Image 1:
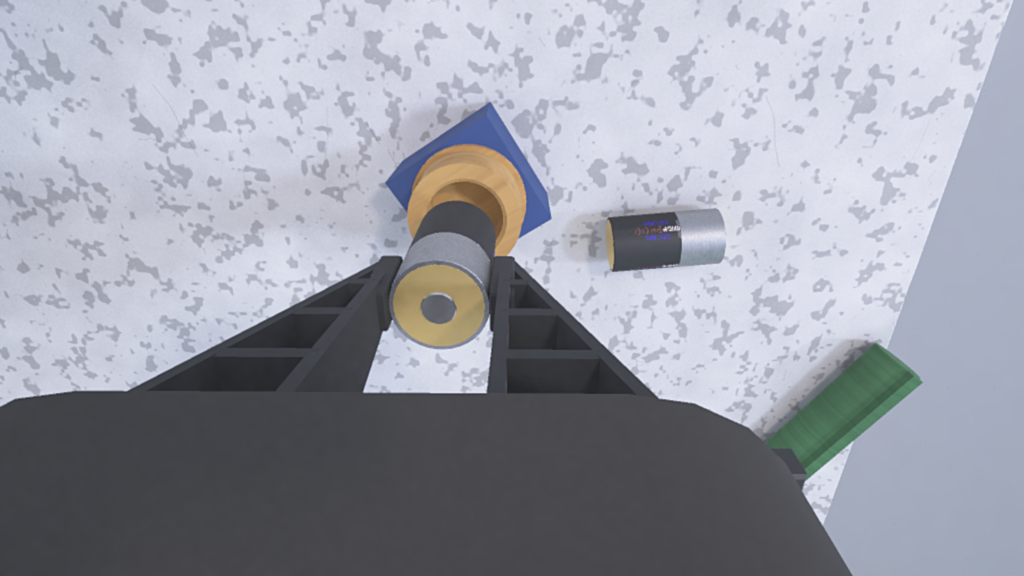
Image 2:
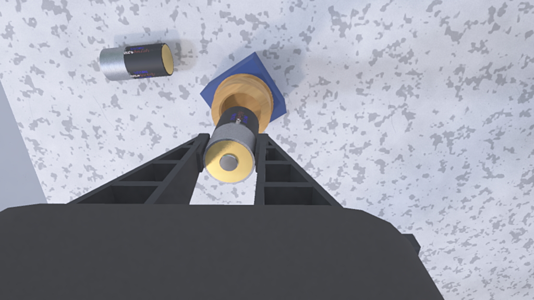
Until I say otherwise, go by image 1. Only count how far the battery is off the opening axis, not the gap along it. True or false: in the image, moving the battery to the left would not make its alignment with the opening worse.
False

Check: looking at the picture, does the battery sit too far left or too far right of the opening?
Too far left

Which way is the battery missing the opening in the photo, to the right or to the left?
It's missing it to the left.

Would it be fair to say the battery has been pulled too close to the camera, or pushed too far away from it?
pulled

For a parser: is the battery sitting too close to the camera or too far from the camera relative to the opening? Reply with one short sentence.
It is too close to the camera.
